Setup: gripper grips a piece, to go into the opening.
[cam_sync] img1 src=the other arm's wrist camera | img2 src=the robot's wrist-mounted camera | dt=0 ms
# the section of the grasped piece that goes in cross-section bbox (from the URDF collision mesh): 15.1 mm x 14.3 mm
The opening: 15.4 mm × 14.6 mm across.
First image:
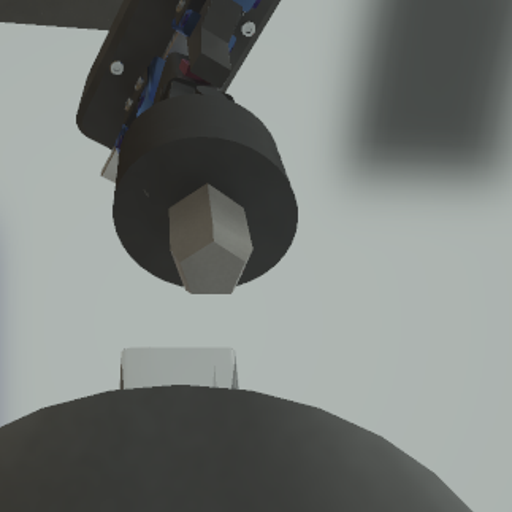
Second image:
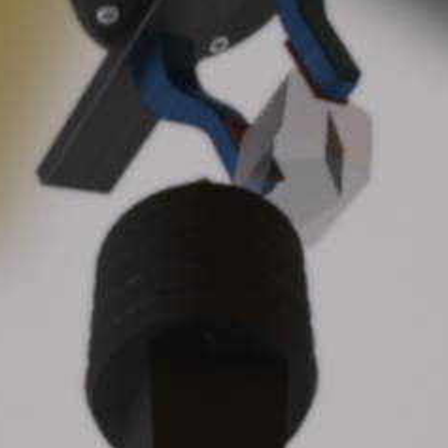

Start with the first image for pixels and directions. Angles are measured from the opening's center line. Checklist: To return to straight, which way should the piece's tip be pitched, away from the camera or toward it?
The tip should be pitched 9° away from the camera.

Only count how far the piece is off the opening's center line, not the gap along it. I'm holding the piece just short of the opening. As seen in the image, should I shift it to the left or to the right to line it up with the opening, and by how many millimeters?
To the left, 7.4 mm

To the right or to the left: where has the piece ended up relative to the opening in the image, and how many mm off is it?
To the right, 7.4 mm

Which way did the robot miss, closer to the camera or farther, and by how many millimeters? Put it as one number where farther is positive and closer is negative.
-15.9 mm

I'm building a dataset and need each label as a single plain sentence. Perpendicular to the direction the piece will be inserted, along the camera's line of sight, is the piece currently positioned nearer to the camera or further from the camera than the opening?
It is positioned nearer to the camera.

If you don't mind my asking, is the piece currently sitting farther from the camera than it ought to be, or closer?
closer
